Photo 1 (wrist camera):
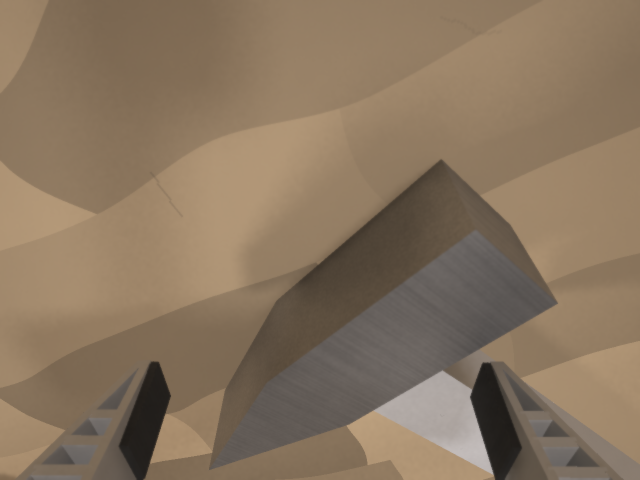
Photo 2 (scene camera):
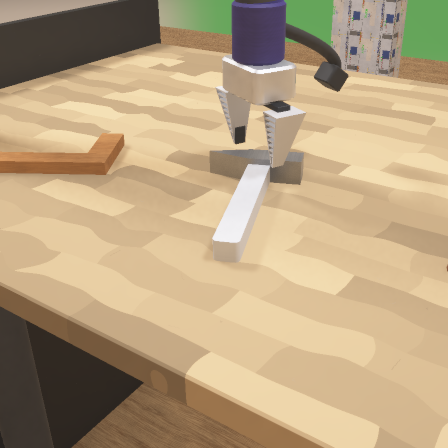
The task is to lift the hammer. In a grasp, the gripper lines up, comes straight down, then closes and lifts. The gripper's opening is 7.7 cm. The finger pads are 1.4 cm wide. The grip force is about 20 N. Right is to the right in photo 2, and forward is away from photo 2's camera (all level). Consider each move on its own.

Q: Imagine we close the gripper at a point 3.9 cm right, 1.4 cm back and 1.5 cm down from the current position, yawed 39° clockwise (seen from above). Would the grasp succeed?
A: Yes.

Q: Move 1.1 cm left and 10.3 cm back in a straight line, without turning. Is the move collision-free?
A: No

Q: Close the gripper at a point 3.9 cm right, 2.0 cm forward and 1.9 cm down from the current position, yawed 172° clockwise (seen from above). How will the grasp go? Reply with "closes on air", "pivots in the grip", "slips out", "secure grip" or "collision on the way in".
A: slips out

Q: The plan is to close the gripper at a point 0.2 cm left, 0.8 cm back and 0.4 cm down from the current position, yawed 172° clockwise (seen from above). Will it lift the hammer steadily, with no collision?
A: Yes
